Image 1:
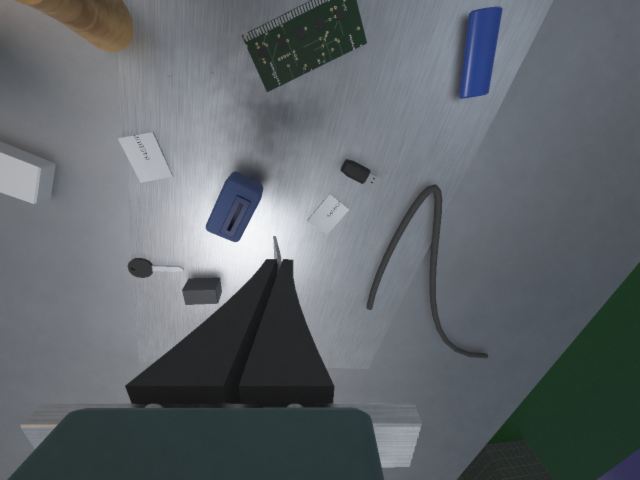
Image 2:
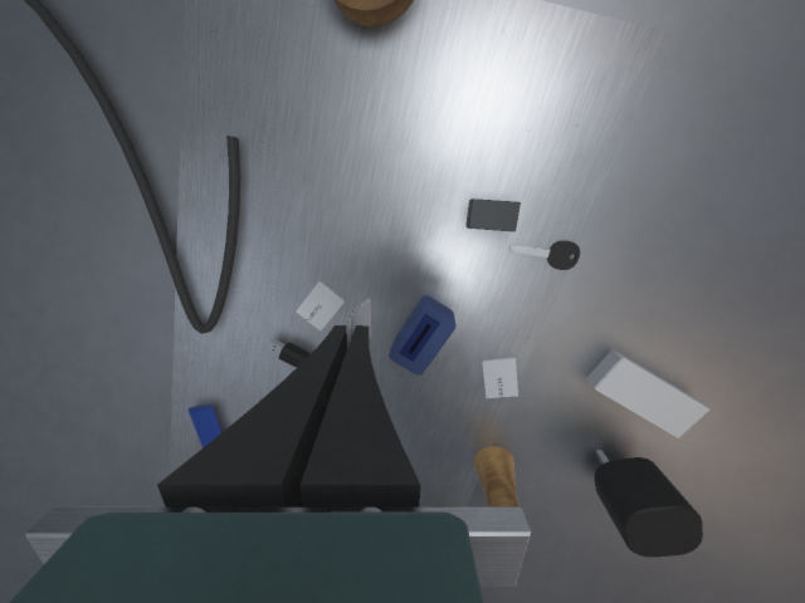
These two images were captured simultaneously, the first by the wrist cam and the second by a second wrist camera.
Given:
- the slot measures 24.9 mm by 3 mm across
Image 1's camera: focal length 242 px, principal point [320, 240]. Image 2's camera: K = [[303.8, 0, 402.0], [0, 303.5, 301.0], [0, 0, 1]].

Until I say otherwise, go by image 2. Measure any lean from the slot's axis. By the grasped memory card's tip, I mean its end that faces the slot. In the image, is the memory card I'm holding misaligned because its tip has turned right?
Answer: Yes
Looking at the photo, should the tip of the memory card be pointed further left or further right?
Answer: It should be pointed further left.
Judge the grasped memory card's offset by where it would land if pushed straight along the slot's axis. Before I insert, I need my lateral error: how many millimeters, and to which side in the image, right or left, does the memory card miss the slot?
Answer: 33.7 mm, left
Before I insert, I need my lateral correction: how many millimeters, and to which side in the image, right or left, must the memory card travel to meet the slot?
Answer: 33.7 mm, right
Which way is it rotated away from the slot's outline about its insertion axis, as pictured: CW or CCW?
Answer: CCW
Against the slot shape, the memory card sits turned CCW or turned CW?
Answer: CCW
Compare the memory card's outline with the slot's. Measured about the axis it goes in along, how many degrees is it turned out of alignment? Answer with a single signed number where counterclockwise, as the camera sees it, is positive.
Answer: +29 degrees
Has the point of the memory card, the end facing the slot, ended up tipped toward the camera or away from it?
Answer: Toward the camera
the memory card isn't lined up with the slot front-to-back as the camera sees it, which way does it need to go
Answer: back, away from the camera
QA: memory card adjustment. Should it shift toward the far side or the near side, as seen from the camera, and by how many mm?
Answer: Far side, 10.0 mm
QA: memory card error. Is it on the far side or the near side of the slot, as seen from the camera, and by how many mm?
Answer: Near side, 10.0 mm
